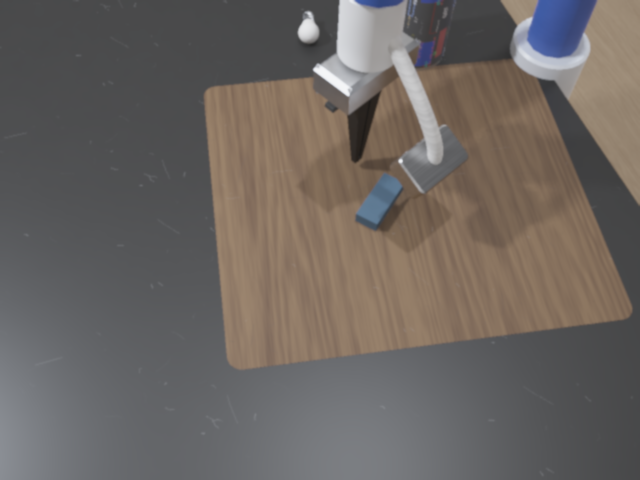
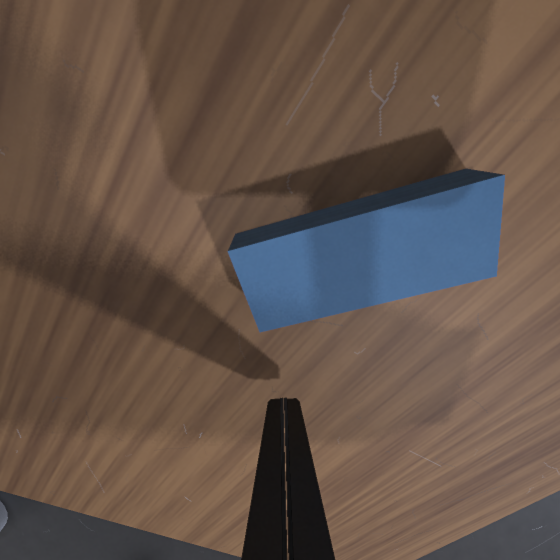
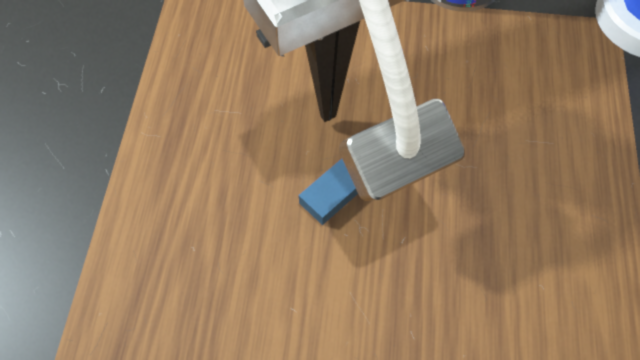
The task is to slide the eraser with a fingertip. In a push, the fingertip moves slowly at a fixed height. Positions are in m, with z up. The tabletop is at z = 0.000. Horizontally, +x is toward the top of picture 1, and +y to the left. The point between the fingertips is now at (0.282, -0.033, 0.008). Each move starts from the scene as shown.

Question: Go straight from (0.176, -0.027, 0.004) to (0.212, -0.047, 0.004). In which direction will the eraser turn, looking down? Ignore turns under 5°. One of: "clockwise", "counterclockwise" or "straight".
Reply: straight

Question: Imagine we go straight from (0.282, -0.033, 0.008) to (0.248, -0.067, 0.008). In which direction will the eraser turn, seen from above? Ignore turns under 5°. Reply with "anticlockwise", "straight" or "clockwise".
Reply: clockwise

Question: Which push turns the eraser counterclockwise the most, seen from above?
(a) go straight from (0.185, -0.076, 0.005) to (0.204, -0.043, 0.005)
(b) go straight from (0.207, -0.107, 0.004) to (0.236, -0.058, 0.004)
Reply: (b)
